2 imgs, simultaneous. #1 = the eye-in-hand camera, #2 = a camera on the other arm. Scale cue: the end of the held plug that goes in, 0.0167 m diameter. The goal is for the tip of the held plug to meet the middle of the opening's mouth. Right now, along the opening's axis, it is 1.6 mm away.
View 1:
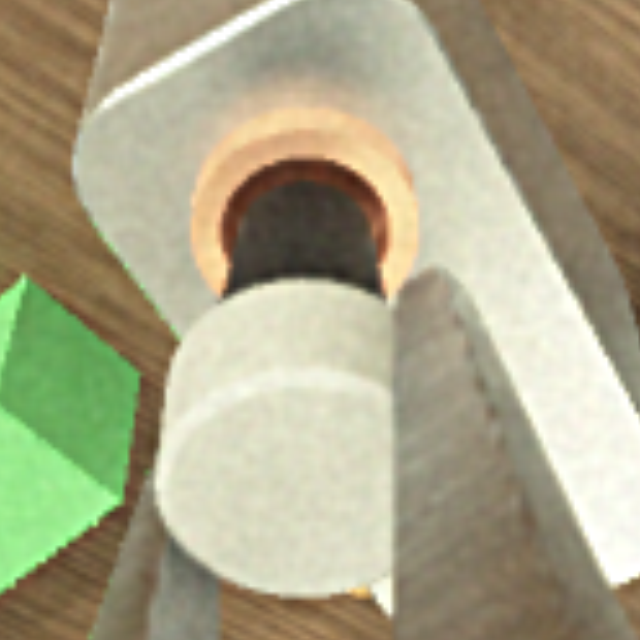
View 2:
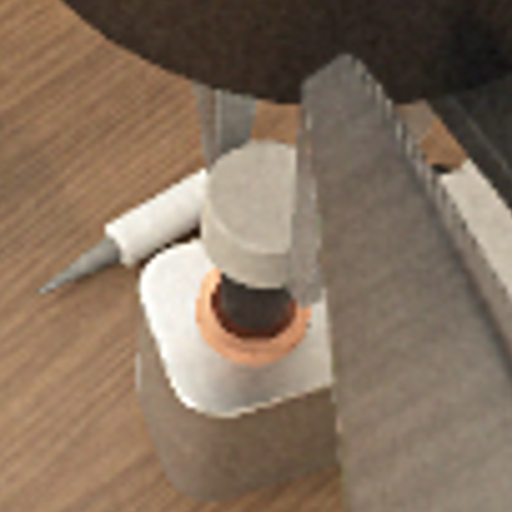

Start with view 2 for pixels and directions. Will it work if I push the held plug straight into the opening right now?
Yes. It's lined up and straight, so guide it straight in.
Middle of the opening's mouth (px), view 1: (304, 234)
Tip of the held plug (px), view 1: (304, 243)
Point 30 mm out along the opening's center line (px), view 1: (304, 417)
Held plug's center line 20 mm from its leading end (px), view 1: (303, 358)
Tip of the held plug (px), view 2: (254, 299)
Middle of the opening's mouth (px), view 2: (254, 303)
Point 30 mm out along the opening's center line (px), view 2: (266, 224)
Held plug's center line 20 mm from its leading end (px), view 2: (262, 248)
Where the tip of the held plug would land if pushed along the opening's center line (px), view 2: (254, 303)
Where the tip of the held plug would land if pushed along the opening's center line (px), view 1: (304, 235)
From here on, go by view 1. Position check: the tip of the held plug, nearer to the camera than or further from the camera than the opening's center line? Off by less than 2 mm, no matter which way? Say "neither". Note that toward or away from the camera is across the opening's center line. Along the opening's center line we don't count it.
neither
